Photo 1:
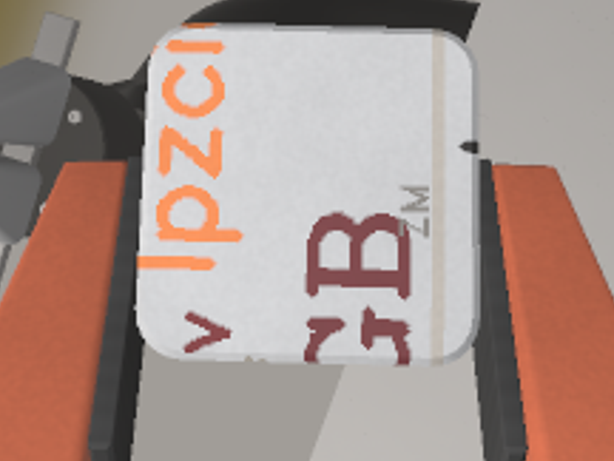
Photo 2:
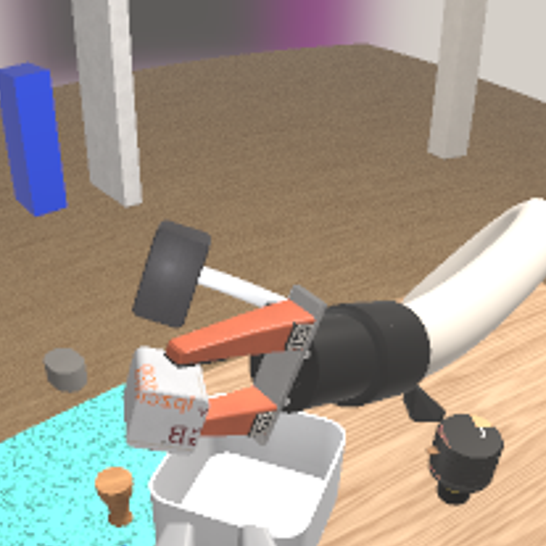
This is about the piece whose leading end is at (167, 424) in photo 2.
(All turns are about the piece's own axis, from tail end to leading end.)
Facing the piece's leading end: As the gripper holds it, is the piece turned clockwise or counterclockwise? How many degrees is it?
counterclockwise, 1°
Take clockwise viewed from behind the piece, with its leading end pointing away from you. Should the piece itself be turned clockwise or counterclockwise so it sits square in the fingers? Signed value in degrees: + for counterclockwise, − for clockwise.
1
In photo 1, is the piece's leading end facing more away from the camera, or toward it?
away
